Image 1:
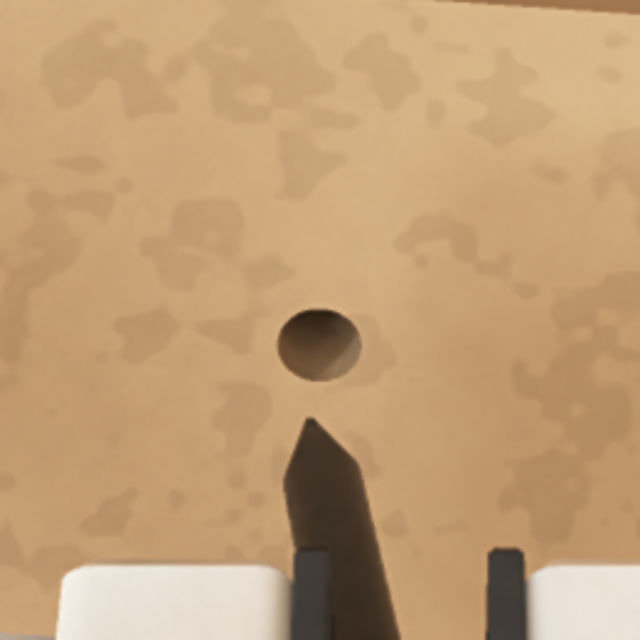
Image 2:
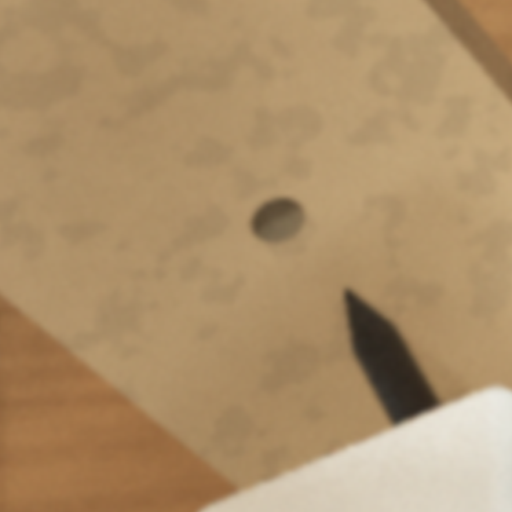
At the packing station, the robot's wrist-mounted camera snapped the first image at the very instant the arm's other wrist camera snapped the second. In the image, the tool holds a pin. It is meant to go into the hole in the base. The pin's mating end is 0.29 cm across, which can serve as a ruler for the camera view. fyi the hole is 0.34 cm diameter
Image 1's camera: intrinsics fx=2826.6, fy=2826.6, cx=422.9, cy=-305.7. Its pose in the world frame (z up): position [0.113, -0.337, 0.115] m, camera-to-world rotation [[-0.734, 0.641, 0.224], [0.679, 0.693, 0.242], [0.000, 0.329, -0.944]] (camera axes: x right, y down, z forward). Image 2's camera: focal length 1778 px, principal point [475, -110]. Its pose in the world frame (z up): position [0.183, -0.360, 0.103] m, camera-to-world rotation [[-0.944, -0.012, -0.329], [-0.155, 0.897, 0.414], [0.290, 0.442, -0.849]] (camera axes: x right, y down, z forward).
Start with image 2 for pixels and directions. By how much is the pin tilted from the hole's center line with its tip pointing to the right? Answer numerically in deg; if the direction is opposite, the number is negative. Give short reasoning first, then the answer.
Tip at [346, 290]
10 mm back along its center line: [417, 414]
If it were straight, that would be at [390, 412]
The difference has a component of 24.7 px to the right
At about 19.32 px/mm, that's 24.7 / 19.32 = 1.3 mm
Its rear end leans asin(1.3 / 10) = 7° that way, so its tip points to the left
Answer: -7

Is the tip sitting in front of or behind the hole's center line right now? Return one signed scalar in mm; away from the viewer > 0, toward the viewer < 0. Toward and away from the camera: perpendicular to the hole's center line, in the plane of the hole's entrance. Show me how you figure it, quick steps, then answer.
Image 2: tip at [346, 290], hole at [278, 220]
Image 1: tip at [310, 421], hole at [319, 345]
Let g be the gap along the axis, d the offset away from image 2's camera, and s the offset to the right in image 2
s ≈ 2.4 mm
In image 2 it looks 5.0 mm out along the axis: 0.63 g + 0.78 d - 0.01 s = 5.0
In image 1 it looks -0.2 mm across the axis (right is positive): 0.93 d + 0.37 s = -0.2
Solving: g = 9.4 mm, d = -1.2 mm
Answer: -1.2

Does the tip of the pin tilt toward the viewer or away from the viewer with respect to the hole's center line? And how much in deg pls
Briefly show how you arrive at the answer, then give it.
Tip at [346, 290]
10 mm back along its center line: [417, 414]
If it were straight, that would be at [390, 412]
The difference has a component of 13.6 px away from the viewer
At about 13.86 px/mm, that's 13.6 / 13.86 = 1.0 mm
Its rear end leans asin(1.0 / 10) = 6° that way, so its tip points toward the viewer
Answer: Toward, 6°

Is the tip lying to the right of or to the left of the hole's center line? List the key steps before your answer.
Tip at [346, 290], hole at [278, 220]
Gap along the axis ≈ 9.4 mm
Pushed straight in, it lands at [311, 192]
Its miss has a component of 40.1 px to the right
Scale that way ≈ 16.49 px/mm
Offset = 40.1 / 16.49 = 2.4 mm
Answer: Right

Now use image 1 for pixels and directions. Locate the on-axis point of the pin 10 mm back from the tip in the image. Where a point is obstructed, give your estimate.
[341, 571]

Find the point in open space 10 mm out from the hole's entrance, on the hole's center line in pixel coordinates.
[309, 492]

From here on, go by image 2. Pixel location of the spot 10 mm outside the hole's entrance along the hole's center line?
[313, 326]

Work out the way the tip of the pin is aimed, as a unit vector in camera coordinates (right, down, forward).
[-0.43, -0.48, 0.77]

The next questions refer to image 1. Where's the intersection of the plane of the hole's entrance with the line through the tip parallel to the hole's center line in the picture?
[319, 287]

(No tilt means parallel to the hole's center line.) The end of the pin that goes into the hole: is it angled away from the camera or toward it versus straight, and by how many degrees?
Away from the camera, 5°

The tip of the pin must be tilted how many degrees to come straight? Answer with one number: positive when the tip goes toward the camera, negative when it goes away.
+5°
